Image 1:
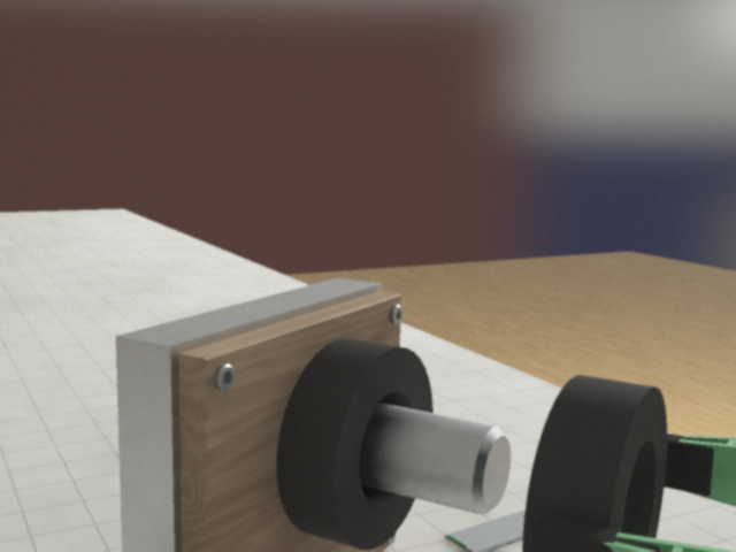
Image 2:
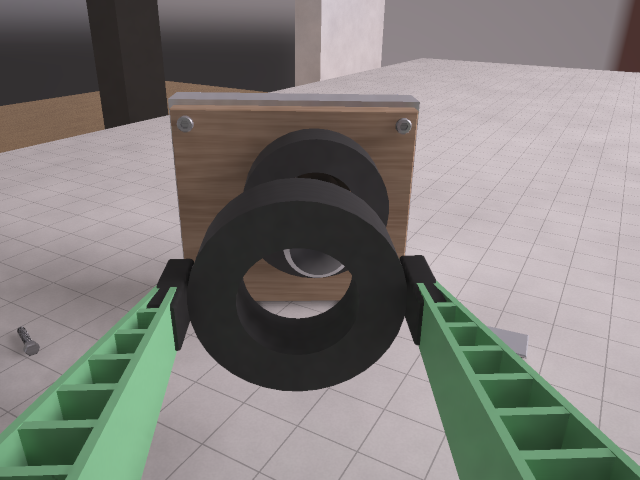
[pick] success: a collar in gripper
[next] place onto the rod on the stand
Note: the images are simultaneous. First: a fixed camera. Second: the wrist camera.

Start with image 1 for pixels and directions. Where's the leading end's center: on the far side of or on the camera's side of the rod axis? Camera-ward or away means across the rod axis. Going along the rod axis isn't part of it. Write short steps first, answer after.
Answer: Image 1: leading end at (563, 490), rod at (497, 472)
Image 2: leading end at (297, 271), rod at (318, 249)
Let g be the gap along the axis, d the offset away from image 1's camera, and s the offset downward in image 1
s ≈ 0.7 mm
In image 1 it looks 15.9 mm out along the axis: 0.94 g + 0.33 d = 15.9
In image 2 it looks -6.6 mm across the axis (right is positive): 0.87 d - 0.49 s = -6.6
Solving: g = 19.4 mm, d = -7.2 mm
Answer: Camera's side
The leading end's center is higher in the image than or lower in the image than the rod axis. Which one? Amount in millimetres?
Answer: Lower, 0.7 mm
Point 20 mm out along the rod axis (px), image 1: (574, 489)
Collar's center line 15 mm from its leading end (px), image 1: (627, 504)
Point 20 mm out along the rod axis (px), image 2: (322, 279)
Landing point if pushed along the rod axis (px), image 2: (297, 242)
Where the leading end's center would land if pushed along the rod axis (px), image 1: (487, 472)
